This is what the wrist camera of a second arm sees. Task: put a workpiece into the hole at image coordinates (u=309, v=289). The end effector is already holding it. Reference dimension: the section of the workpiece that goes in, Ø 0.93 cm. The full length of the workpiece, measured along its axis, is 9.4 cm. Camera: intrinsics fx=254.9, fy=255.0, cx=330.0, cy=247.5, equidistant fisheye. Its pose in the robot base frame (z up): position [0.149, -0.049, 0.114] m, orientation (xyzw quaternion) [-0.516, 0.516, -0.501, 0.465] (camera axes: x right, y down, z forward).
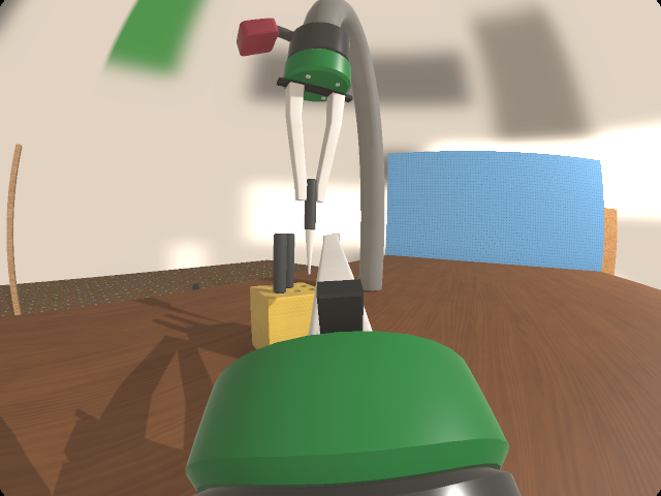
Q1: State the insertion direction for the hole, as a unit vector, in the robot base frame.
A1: [0.00, 0.00, -1.00]
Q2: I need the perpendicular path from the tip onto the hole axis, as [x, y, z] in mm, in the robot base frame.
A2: [-20.9, -1.8, 0.0]
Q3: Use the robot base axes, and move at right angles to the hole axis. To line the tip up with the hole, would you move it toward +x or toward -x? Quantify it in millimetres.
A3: Can't tell exactly from this view: probably between 26.0 mm -x and 9.0 mm -x. I'd look again from closer, or from another side.
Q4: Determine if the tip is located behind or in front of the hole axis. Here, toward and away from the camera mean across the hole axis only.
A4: behind
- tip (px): (309, 274)
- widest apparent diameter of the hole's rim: 11 px
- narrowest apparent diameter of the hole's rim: 2 px
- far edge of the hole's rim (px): (309, 288)
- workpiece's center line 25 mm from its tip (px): (309, 249)
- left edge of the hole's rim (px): (304, 289)
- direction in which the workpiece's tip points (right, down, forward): [-0.02, 1.00, 0.04]
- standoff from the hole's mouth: 10.5 mm
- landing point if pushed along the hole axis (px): (308, 284)
